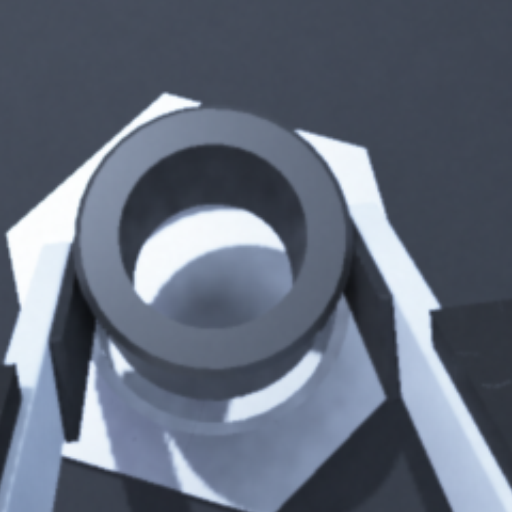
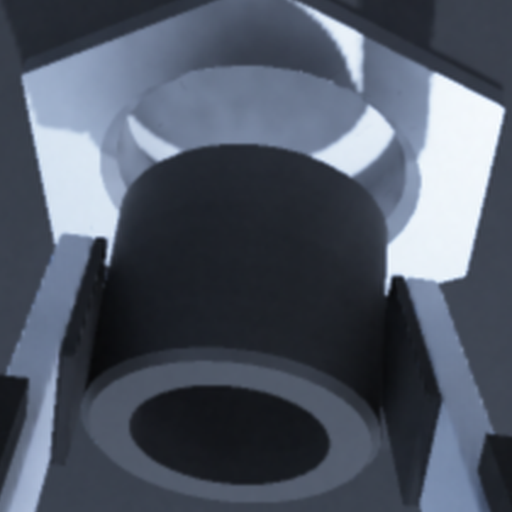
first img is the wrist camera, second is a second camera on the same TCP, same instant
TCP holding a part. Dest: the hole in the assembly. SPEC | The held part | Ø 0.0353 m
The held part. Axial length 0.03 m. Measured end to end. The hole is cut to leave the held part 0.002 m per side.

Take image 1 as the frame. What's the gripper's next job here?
It's lined up and straight, so guide it straight in.
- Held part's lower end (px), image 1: (213, 280)
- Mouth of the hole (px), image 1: (213, 293)
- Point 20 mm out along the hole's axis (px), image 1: (213, 267)
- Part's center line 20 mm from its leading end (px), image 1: (213, 251)
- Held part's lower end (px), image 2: (252, 235)
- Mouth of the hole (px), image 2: (259, 182)
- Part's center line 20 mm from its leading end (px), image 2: (237, 364)
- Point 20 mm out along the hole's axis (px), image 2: (244, 304)
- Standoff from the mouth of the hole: 8.7 mm
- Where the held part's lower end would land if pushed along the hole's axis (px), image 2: (258, 184)
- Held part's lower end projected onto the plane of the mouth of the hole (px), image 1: (213, 291)
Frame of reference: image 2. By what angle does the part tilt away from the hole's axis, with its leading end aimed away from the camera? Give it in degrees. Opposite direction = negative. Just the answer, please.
0
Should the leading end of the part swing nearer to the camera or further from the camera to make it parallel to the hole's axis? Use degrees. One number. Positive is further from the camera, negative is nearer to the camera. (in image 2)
0
